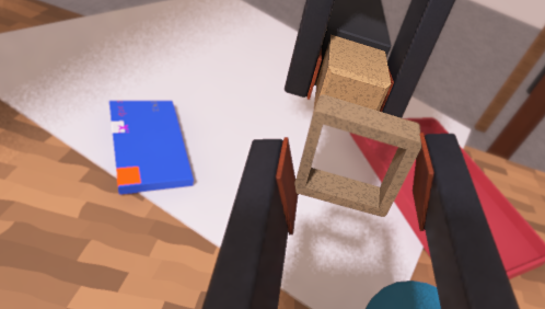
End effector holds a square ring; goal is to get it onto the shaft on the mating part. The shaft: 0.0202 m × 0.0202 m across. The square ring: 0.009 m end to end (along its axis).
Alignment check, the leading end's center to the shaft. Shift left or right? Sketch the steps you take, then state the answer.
Leading end at [356, 149], shaft at [350, 104]
Gap along the axis ≈ 22.9 mm
Pushed straight on, it lands at [354, 104]
Its miss has a component of 4.0 px right
Scale that way ≈ 3.11 px/mm
Offset = 4.0 / 3.11 = 1.3 mm
=> Left
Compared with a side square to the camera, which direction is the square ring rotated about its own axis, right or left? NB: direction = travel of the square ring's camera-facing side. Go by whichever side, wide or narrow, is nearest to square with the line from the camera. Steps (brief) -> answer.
Across its leading end, its midline runs from [308, 135] to [402, 163]
Square to the camera, that would run from [307, 142] to [404, 156]
So it's rolled about 10° right
=> Right
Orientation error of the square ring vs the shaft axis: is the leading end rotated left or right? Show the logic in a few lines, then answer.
Leading end at [356, 149]
10 mm back along its center line: [352, 172]
If it were straight, that would be at [356, 174]
The difference has a component of 4.1 px left
At about 3.92 px/mm, that's 4.1 / 3.92 = 1.0 mm
Its tail end leans asin(1.0 / 10) = 6° that way, so its leading end points right
=> Right
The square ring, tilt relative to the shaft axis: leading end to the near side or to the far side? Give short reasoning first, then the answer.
If it were straight, the square ring would be seen about 39° from end-on
It's seen about 35° from end-on
Its tail end leans 39 - 35 = 4° to the near side, so its leading end points to the far side
=> Far side
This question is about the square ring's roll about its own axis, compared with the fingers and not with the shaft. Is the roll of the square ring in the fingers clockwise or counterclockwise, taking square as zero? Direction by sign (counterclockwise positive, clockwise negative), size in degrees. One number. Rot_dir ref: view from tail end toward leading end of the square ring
-18
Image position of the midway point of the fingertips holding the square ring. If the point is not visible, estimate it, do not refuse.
[354, 165]
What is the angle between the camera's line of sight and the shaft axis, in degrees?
33
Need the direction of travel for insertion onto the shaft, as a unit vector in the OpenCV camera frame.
[-0.02, -0.67, 0.74]
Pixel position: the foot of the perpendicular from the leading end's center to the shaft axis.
[351, 149]
